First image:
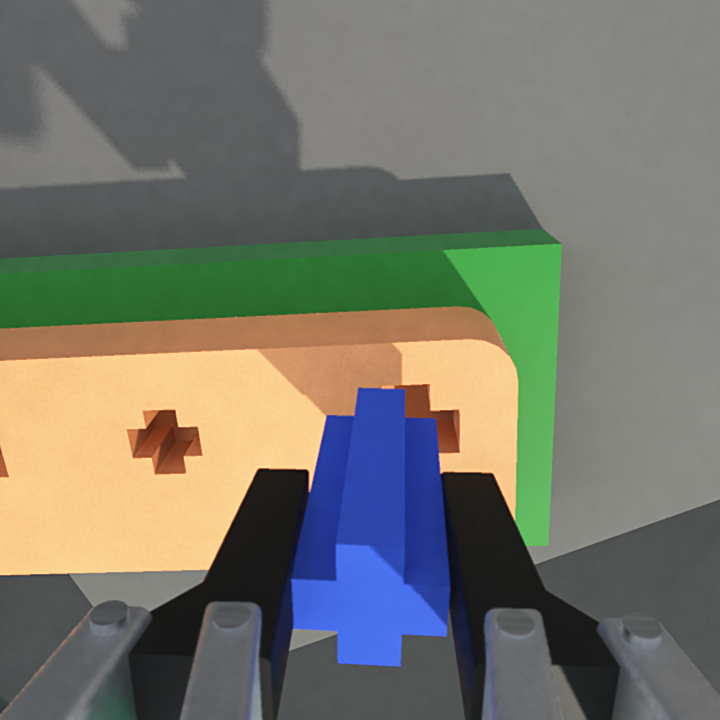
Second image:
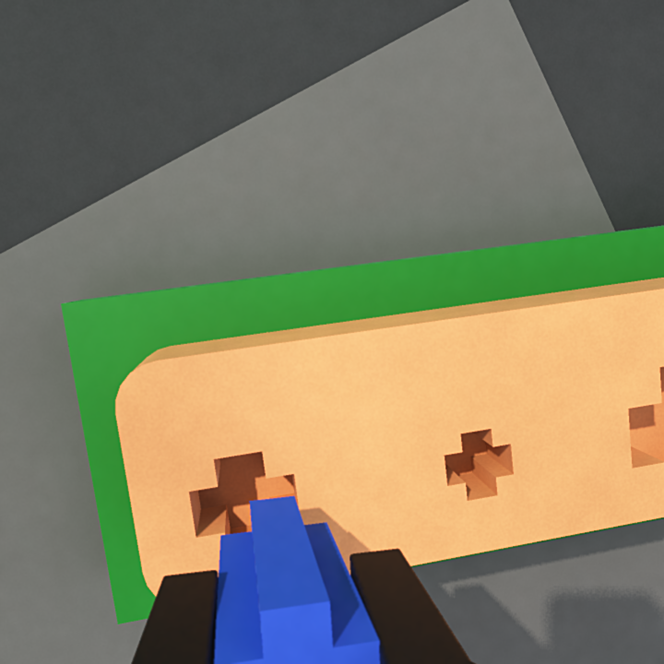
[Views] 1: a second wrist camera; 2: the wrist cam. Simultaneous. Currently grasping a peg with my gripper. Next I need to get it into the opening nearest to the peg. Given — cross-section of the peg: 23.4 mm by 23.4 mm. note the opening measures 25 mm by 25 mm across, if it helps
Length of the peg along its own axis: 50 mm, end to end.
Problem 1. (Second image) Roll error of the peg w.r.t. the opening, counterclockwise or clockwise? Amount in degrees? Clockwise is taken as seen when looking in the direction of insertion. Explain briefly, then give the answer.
Across its tip, its midline runs from x=222, y=557 to x=328, y=543
Matched to the opening, that would run from x=222, y=560 to x=327, y=540
So it's rolled about 4° clockwise
Answer: 4° clockwise

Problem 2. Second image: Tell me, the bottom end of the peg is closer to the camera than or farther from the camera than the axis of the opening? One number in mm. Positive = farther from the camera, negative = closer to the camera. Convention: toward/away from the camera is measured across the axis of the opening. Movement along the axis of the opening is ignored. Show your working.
The second image: tip at x=275, y=550, opening at x=245, y=505
The first image: tip at x=380, y=436, opening at x=406, y=433
Let g be the gap along the axis, d the offset away from the second image's camera, and s the offset to the right in the second image
s ≈ 6.2 mm
In the second image it looks 9.9 mm out along the axis: 0.37 g + 0.93 d - 0.05 s = 9.9
In the first image it looks 0.4 mm out along the axis: 0.46 g - 0.89 d - 0.08 s = 0.4
Solving: g = 13.1 mm, d = 5.8 mm
Answer: 5.8

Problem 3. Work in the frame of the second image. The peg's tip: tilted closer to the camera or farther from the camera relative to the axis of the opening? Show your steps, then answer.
If it were straight, the peg would be seen about 25° from end-on
It's seen about 22° from end-on
Its rear end leans 25 - 22 = 3° closer to the camera, so its tip points farther from the camera
Answer: Farther

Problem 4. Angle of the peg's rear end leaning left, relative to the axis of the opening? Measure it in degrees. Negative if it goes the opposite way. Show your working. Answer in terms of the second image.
Tip at x=275, y=550
30 mm back along its center line: x=288, y=617
If it were straight, that would be at x=285, y=628
The difference has a component of 3.9 px right
At about 5.83 px/mm, that's 3.9 / 5.83 = 0.7 mm
Its rear end leans asin(0.7 / 30) = 1° that way, so its tip points left
Answer: -1

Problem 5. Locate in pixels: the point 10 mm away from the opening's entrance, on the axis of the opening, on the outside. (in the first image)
x=408, y=453

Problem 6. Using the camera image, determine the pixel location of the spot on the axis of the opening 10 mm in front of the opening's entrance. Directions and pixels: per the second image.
x=245, y=522

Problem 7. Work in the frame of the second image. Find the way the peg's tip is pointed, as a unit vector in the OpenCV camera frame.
[-0.16, -0.04, 0.99]

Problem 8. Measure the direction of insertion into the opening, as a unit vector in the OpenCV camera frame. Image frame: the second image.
[-0.14, -0.10, 0.98]

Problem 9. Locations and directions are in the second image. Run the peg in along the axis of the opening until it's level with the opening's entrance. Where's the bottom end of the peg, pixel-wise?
x=272, y=526

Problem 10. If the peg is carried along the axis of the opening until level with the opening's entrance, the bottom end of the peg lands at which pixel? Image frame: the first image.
x=381, y=410

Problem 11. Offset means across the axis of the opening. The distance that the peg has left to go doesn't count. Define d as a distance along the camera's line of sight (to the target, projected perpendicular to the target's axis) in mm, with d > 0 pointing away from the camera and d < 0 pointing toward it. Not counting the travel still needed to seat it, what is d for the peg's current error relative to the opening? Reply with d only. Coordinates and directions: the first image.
-6.1

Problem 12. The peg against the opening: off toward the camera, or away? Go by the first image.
toward the camera
